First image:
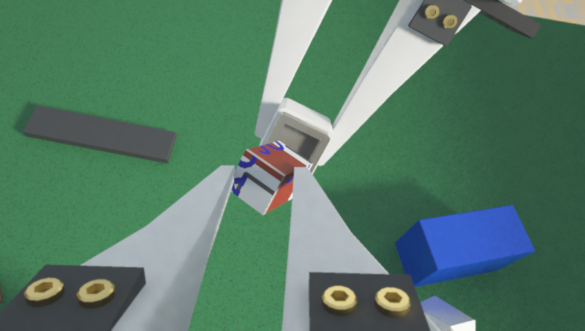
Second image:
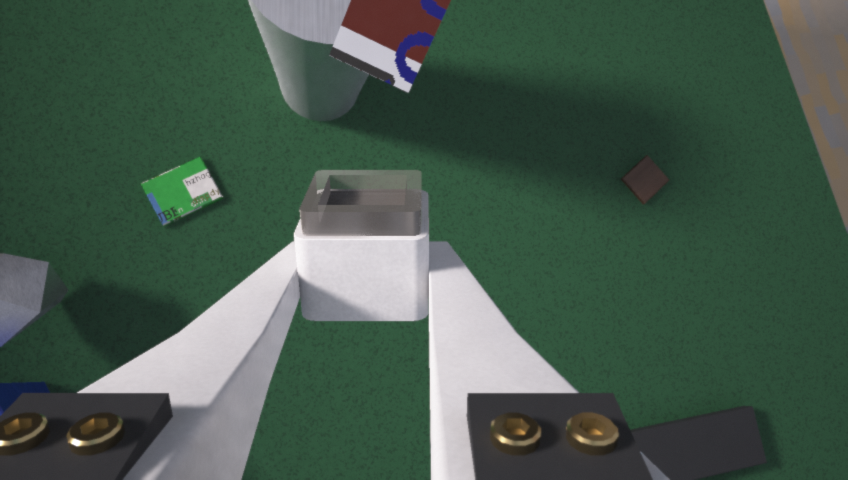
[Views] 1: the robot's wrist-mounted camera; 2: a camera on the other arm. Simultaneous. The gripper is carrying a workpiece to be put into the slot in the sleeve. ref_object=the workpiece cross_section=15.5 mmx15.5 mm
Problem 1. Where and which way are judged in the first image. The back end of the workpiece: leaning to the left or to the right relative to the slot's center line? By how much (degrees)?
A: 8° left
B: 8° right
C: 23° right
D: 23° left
D

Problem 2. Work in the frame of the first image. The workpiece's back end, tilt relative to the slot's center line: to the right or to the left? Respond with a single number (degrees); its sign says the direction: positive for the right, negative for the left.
-23

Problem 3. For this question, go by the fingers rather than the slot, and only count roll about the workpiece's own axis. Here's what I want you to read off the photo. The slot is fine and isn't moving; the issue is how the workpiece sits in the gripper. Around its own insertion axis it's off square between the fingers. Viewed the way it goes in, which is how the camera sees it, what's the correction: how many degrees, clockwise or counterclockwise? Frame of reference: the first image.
28 degrees counterclockwise

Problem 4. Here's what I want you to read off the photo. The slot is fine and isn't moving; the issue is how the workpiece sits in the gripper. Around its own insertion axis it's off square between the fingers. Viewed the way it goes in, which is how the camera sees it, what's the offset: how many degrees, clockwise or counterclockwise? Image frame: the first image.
28 degrees clockwise

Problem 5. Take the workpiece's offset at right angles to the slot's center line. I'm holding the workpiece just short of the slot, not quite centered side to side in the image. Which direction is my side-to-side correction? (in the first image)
Rightward.

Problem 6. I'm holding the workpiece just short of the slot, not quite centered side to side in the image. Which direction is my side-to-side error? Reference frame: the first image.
Leftward.

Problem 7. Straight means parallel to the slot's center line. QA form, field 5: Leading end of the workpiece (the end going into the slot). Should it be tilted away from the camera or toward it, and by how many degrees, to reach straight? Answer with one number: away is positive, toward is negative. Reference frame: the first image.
-10°

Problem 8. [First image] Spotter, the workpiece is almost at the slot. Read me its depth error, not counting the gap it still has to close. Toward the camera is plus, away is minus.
+0.9 mm
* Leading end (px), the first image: (286, 169)
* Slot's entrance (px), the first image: (294, 149)
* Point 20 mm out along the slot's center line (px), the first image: (293, 166)
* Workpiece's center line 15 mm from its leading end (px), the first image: (268, 176)
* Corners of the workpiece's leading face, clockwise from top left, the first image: (279, 140), (313, 163), (294, 197), (262, 174)
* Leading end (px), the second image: (372, 66)
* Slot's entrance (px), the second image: (364, 189)
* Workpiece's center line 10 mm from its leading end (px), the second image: (393, 16)
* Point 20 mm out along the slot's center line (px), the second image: (360, 93)
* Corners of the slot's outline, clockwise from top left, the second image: (329, 174), (406, 174), (404, 205), (317, 205)
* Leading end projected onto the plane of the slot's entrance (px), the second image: (376, 189)
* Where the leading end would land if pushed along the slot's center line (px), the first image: (289, 146)
